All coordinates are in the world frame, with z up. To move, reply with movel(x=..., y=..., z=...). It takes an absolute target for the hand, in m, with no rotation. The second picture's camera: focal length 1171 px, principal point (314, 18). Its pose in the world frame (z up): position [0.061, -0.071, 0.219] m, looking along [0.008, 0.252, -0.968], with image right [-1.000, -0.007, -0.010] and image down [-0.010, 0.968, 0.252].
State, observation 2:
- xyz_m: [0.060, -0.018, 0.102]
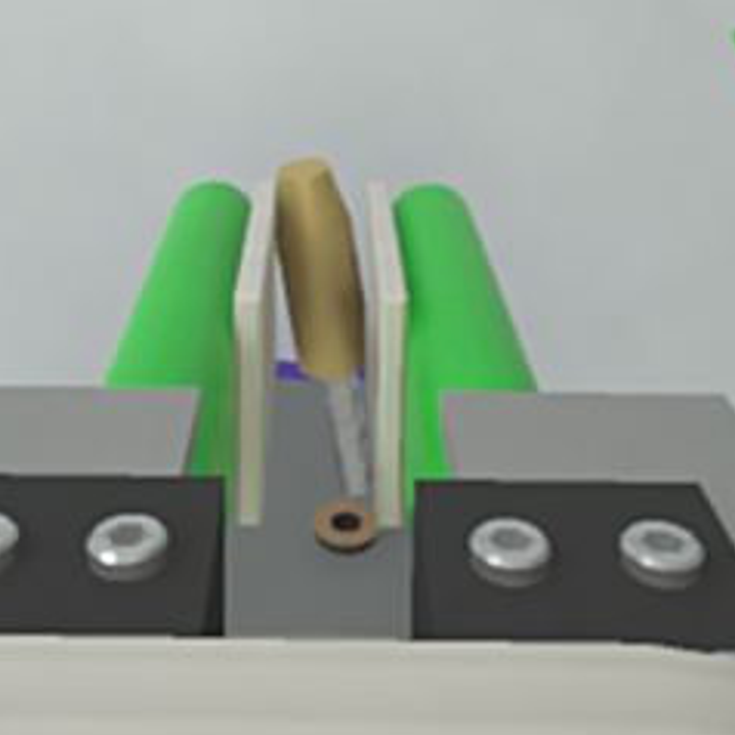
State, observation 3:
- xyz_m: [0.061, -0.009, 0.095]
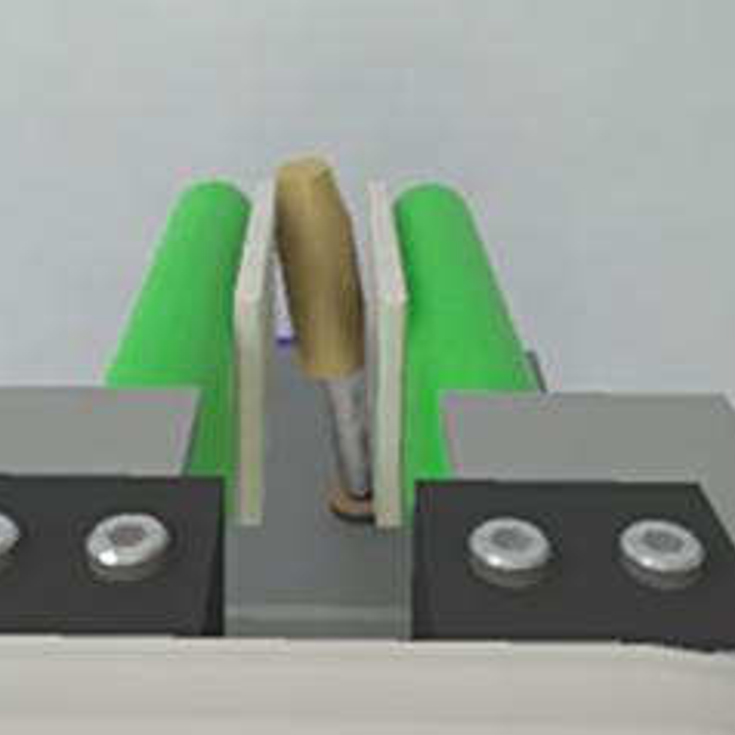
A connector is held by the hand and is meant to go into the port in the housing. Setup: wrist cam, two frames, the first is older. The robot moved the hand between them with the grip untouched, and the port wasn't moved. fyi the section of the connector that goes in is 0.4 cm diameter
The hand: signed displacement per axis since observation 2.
[0.001, 0.009, -0.007]
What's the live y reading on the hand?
-0.009 m
